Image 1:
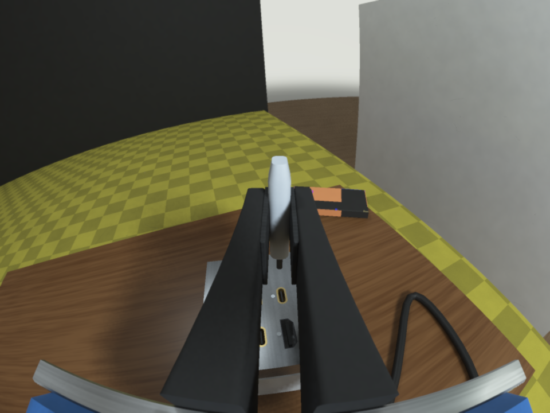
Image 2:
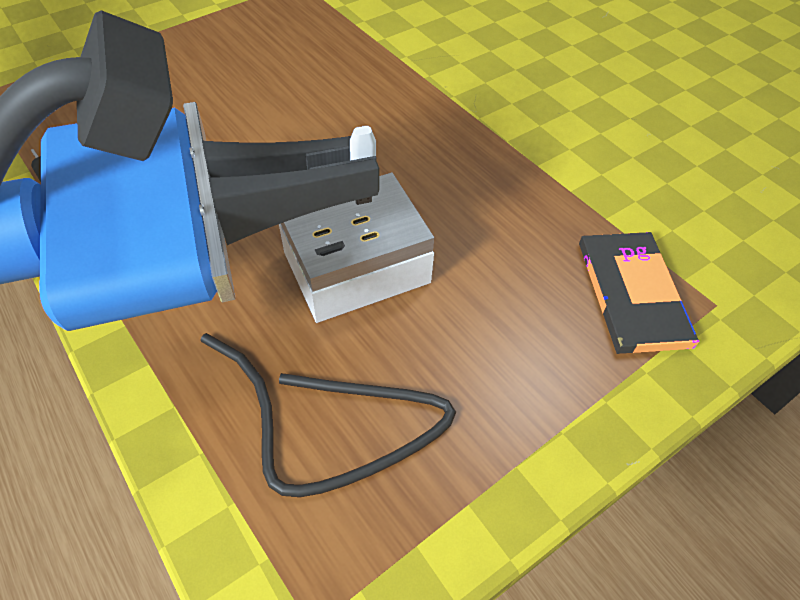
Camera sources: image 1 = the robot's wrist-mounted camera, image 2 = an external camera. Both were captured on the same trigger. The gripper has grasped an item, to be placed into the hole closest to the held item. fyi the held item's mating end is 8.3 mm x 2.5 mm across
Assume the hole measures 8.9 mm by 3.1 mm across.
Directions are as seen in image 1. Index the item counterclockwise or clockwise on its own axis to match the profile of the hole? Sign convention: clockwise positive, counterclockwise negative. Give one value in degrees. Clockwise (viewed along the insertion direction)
-8

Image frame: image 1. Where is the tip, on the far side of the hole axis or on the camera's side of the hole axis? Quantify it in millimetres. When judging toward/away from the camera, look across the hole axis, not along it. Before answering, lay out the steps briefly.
Image 1: tip at [279, 262], hole at [281, 295]
Image 2: tip at [363, 202], hole at [369, 236]
Let g be the gap along the axis, d the offset away from image 1's camera, and s the offset to the right in image 1
s ≈ 0.2 mm
In image 1 it looks 13.8 mm out along the axis: 0.61 g + 0.8 d = 13.8
In image 2 it looks -2.5 mm across the axis (right is positive): 0.95 d + 0.3 s = -2.5
Solving: g = 26.2 mm, d = -2.7 mm
Answer: Camera's side, 2.7 mm

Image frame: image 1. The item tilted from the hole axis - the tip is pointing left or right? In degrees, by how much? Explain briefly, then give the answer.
Tip at [279, 262]
30 mm back along its center line: [279, 201]
If it were straight, that would be at [274, 201]
The difference has a component of 4.8 px right
At about 2.89 px/mm, that's 4.8 / 2.89 = 1.7 mm
Its upper end leans asin(1.7 / 30) = 3° that way, so its tip points left
Answer: Left, 3°
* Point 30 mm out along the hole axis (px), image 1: [278, 251]
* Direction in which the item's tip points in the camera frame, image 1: [0.00, 0.83, 0.56]
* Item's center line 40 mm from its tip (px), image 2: [362, 140]
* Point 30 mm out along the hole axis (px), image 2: [368, 194]
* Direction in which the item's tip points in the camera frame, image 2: [-0.03, 0.54, 0.84]
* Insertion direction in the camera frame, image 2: [-0.02, 0.58, 0.81]
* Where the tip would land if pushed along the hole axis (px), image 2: [365, 238]
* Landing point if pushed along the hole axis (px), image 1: [282, 299]
